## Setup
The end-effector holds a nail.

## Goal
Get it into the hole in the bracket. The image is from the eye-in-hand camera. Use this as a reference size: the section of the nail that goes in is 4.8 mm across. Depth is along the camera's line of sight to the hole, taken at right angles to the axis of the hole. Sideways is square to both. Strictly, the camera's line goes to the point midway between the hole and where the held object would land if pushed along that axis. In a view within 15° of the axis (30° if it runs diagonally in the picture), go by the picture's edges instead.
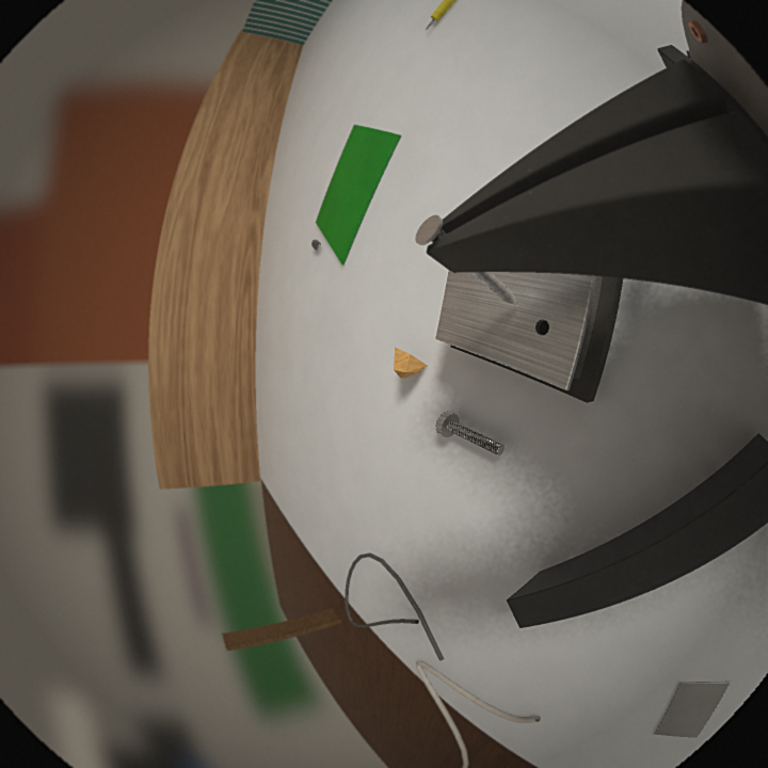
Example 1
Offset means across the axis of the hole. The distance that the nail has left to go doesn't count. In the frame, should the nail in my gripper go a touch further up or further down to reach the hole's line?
down
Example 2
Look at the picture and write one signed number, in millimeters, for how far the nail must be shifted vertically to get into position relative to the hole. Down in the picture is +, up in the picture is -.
+5.2 mm
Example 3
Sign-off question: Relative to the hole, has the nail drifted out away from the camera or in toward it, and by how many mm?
Out away from the camera, 12.4 mm
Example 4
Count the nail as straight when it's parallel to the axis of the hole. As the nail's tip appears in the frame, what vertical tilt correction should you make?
Tip tilted up
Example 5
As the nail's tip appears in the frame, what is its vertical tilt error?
Tip tilted down
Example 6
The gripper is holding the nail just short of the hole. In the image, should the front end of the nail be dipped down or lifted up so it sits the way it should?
up
